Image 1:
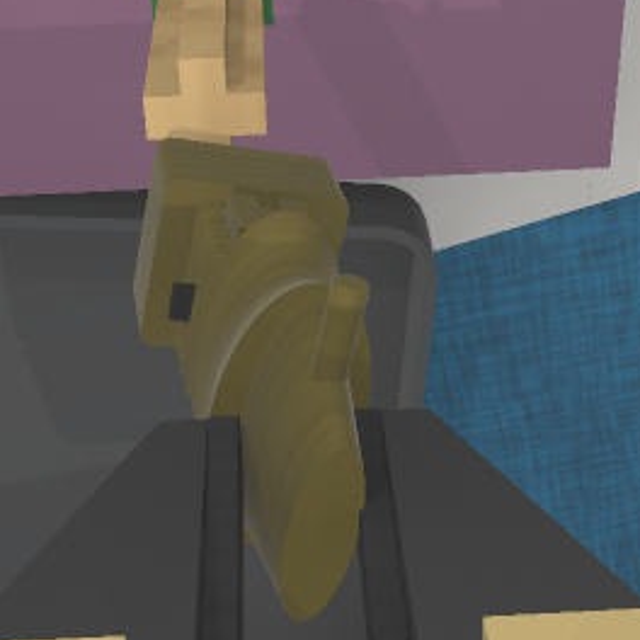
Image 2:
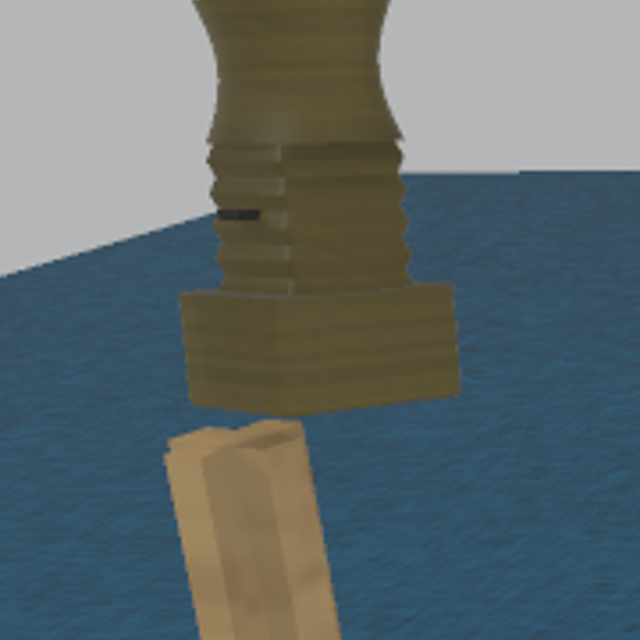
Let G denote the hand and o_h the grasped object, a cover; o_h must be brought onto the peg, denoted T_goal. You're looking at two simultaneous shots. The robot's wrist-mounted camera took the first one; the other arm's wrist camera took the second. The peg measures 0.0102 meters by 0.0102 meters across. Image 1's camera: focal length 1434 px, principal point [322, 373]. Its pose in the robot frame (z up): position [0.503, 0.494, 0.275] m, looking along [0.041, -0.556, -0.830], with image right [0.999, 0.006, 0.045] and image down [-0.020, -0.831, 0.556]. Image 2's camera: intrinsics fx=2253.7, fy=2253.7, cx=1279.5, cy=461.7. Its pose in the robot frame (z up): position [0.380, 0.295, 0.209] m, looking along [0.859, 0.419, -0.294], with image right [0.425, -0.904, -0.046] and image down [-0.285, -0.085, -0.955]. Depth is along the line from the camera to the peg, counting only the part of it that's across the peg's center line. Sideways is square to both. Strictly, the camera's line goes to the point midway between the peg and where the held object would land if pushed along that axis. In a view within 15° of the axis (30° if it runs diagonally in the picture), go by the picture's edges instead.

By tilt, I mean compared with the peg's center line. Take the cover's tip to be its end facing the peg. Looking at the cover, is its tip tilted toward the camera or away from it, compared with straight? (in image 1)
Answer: away
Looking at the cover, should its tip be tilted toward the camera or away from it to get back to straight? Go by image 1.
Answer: toward
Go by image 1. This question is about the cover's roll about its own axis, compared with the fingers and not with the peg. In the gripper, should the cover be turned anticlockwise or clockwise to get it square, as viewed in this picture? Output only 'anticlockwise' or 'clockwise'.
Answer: anticlockwise
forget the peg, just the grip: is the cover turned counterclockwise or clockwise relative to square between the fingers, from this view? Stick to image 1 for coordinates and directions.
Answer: clockwise
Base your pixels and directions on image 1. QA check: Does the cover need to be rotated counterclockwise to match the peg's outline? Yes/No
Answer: Yes
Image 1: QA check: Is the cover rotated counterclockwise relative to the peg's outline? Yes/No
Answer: No
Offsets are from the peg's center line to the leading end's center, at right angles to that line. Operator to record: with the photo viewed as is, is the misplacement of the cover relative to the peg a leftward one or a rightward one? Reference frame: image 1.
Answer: Rightward
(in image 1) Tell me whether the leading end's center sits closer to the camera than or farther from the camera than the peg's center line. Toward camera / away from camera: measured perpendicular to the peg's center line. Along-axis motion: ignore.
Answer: Farther
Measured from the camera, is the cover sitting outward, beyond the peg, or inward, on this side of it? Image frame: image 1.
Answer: Outward
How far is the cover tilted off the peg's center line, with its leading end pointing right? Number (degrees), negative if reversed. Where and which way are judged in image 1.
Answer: -8
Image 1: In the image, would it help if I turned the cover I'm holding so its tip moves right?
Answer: Yes
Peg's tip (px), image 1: [205, 116]
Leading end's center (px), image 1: [230, 226]
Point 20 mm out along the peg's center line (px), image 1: [199, 227]
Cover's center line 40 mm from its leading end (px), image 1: [311, 501]
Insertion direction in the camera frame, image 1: [-0.04, -0.56, 0.83]
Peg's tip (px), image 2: [234, 438]
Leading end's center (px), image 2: [327, 400]
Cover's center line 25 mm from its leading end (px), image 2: [298, 74]
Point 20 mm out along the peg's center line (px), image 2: [187, 188]
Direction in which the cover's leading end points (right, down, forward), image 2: [0.02, 0.99, 0.16]
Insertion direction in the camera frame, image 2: [0.05, 0.95, 0.29]
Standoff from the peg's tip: 3.3 mm
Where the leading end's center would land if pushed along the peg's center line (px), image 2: [334, 440]
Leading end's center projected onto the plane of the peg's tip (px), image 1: [230, 209]
